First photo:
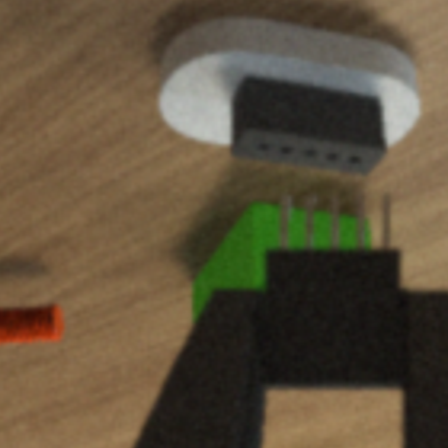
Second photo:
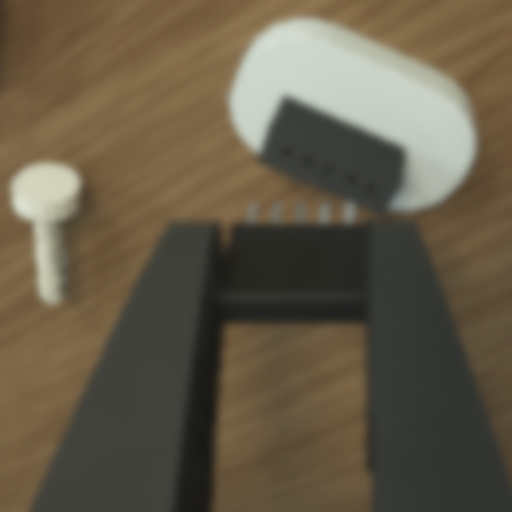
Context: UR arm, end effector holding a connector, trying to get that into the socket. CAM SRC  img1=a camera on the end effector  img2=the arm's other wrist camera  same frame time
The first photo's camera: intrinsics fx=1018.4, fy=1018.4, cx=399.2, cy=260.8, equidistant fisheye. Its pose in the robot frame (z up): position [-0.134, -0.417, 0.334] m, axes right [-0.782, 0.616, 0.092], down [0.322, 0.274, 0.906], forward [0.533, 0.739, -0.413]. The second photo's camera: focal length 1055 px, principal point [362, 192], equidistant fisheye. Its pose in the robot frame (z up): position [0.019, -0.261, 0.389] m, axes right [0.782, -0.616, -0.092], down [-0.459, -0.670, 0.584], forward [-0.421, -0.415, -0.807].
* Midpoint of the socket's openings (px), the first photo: [309, 153]
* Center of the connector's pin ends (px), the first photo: [335, 195]
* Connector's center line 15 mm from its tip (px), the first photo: [333, 300]
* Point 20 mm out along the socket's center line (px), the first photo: [317, 281]
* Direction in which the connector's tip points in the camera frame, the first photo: [0.00, -0.95, 0.30]
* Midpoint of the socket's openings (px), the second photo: [330, 171]
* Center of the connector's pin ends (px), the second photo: [301, 205]
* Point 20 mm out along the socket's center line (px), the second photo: [313, 255]
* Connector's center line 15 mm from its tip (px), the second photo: [296, 260]
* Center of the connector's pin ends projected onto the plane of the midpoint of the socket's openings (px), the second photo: [308, 175]
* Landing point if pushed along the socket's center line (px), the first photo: [332, 148]

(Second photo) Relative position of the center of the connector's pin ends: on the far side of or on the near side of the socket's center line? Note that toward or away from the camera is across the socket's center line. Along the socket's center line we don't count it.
Far side

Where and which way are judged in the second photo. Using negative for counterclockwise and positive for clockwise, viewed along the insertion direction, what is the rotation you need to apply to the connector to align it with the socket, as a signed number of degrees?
+25.1°

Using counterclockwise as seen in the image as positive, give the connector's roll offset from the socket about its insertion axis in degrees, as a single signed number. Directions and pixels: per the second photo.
25.1

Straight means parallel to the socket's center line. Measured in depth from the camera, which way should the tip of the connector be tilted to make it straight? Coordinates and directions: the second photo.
Toward the camera

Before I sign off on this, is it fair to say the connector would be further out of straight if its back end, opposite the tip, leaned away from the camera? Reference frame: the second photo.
No

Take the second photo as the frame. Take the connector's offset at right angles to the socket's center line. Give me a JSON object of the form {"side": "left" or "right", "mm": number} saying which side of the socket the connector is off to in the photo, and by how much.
{"side": "left", "mm": 3}

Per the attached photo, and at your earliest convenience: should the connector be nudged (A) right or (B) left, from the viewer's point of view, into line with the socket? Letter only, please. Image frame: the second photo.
A
